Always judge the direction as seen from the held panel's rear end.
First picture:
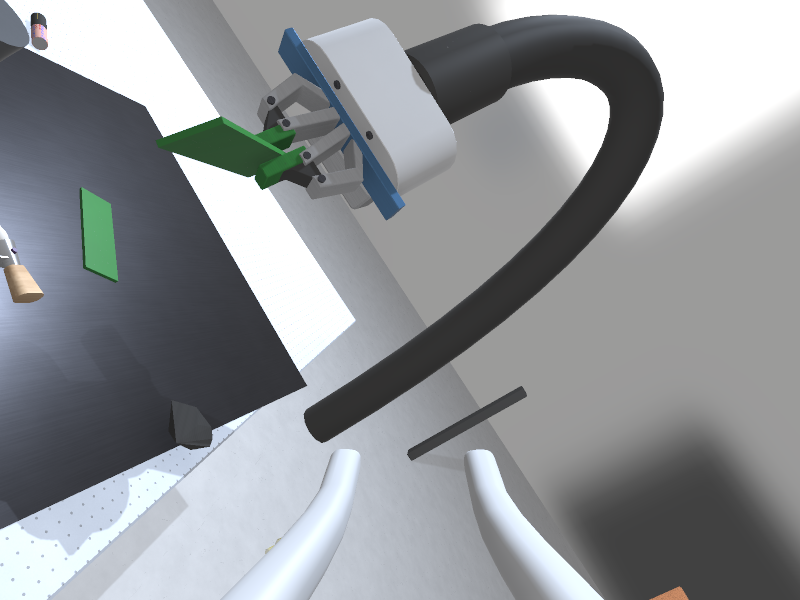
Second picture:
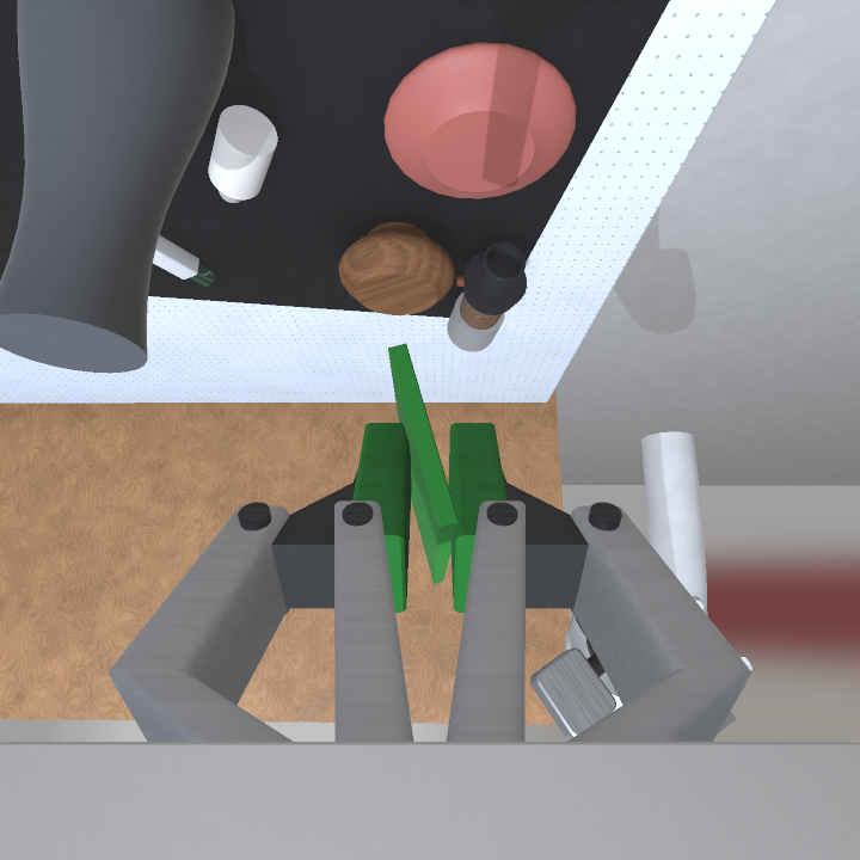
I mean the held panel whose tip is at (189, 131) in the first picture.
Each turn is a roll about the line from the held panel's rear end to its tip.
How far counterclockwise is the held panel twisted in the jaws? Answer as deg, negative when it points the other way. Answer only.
15
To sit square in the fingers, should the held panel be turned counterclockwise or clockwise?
clockwise
